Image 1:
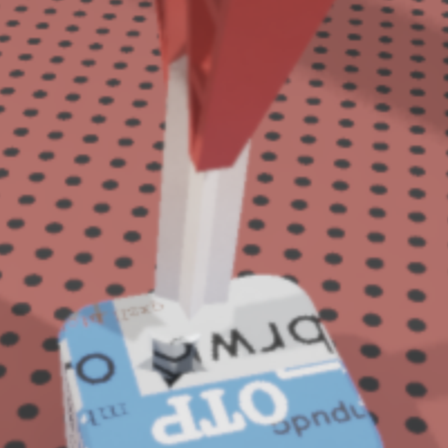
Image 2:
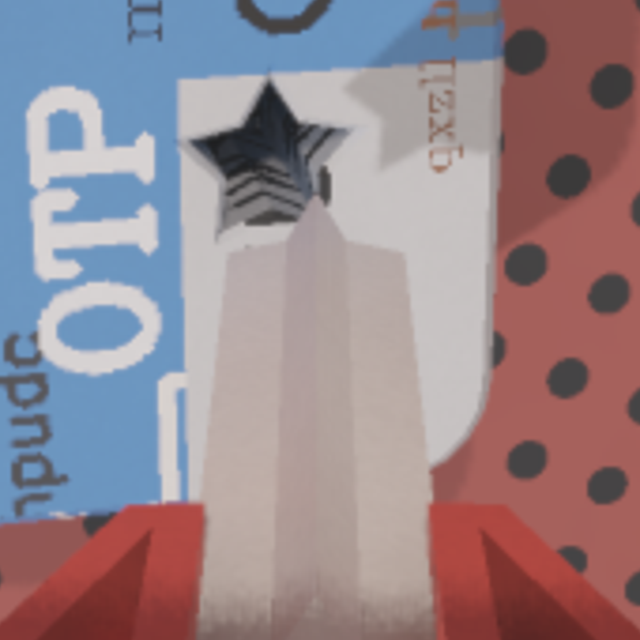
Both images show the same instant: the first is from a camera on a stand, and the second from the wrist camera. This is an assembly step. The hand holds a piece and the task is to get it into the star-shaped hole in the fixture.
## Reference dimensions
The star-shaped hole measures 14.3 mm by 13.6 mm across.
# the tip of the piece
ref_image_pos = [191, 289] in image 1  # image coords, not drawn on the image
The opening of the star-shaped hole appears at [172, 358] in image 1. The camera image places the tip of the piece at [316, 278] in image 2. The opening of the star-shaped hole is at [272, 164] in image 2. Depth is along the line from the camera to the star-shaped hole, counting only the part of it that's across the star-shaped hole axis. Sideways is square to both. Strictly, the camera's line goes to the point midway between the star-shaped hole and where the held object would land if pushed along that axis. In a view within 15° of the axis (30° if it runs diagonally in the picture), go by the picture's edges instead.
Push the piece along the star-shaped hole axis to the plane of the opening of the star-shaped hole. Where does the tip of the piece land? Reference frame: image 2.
[273, 206]
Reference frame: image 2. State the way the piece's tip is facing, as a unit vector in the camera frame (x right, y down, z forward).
[0.00, -0.37, 0.93]
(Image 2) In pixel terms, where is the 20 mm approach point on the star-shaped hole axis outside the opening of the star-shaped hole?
[325, 248]
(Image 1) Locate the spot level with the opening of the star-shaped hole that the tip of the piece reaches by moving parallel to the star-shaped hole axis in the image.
[191, 354]
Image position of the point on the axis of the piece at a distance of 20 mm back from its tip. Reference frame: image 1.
[198, 222]
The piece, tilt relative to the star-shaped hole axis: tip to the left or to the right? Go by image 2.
right
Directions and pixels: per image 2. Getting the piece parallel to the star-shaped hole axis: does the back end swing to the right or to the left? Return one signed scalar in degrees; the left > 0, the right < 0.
-11
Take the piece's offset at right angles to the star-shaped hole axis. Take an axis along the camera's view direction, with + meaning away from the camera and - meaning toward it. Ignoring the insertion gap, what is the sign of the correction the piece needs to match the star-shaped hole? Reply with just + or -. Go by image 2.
-
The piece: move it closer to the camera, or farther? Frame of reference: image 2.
Closer
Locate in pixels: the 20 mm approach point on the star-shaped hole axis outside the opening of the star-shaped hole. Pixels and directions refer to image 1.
[172, 280]
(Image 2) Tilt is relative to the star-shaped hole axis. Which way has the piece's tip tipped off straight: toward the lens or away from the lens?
Away from the lens, by 6°.
